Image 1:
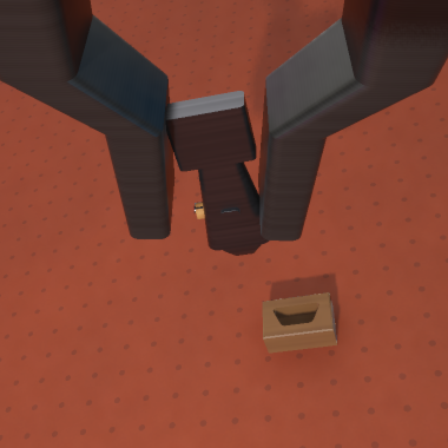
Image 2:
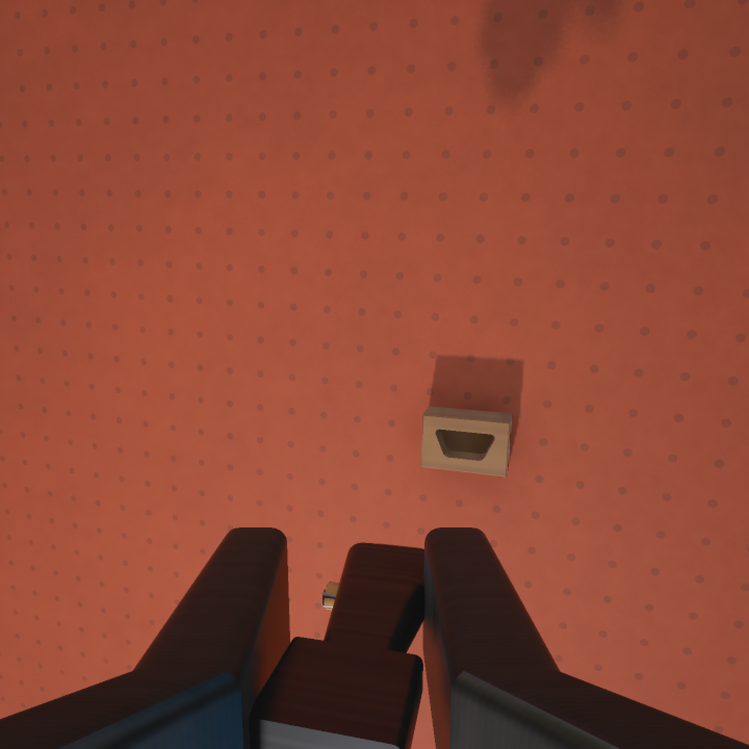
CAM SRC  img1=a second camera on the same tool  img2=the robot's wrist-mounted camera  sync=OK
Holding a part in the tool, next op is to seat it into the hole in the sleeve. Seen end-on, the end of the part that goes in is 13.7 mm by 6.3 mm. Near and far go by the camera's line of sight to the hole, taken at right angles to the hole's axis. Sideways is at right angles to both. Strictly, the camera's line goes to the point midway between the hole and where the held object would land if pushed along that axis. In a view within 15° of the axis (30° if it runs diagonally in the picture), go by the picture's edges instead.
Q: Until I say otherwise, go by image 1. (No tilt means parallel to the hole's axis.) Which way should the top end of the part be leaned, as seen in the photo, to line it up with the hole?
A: Left
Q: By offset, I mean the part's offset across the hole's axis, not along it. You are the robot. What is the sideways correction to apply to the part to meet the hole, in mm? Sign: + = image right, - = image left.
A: +7.5 mm
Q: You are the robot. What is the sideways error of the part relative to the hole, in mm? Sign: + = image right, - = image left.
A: -7.5 mm
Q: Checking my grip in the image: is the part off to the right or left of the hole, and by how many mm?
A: Left, 7.5 mm
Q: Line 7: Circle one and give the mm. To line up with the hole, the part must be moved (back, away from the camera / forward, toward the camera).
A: Back, away from the camera, 6.3 mm
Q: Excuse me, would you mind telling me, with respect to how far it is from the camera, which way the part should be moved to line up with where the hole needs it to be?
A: Farther from the camera
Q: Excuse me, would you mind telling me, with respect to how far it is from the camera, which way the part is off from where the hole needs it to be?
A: Too near the camera
